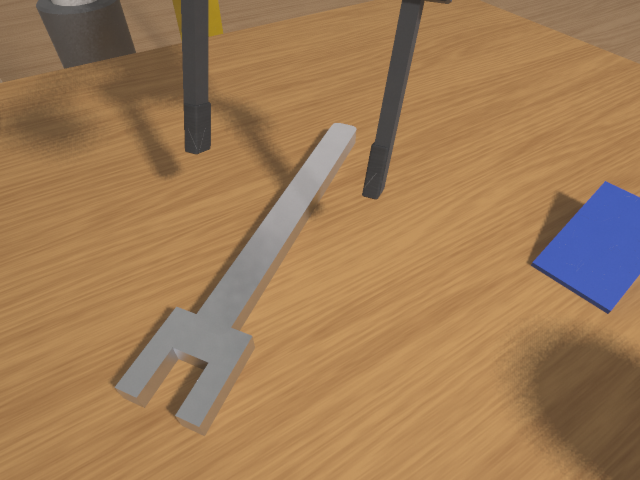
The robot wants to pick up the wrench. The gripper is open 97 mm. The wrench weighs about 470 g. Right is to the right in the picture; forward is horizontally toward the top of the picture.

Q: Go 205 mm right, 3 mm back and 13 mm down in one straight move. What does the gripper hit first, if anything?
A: Nothing
